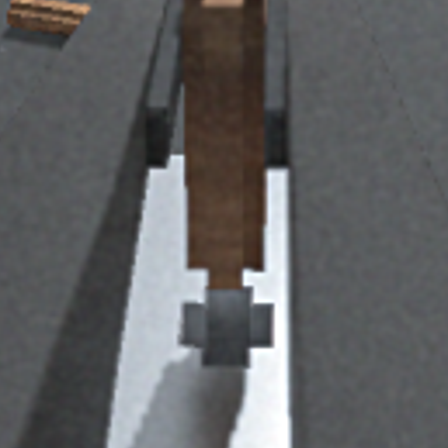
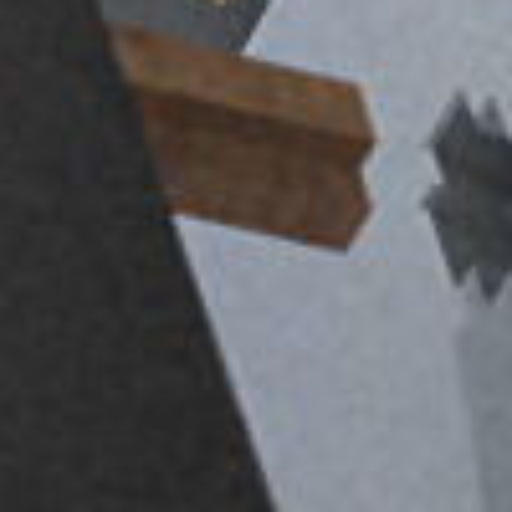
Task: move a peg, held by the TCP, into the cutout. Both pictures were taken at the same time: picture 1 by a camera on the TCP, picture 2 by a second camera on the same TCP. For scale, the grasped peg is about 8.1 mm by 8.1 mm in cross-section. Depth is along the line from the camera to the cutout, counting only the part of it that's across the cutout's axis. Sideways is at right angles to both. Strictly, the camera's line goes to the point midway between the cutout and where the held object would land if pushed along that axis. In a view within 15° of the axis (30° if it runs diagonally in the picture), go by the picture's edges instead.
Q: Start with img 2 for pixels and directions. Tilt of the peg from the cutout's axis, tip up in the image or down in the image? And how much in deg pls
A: 0 degrees
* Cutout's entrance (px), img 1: (226, 324)
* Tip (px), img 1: (227, 257)
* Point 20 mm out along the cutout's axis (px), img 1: (226, 156)
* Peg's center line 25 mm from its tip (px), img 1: (225, 38)
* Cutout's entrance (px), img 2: (470, 195)
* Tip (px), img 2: (338, 162)
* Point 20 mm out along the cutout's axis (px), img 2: (143, 114)
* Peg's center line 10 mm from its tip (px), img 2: (173, 121)
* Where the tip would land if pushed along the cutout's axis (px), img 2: (471, 195)
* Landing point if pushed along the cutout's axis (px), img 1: (227, 324)
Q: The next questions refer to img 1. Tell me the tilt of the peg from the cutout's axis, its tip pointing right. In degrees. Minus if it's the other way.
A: 0
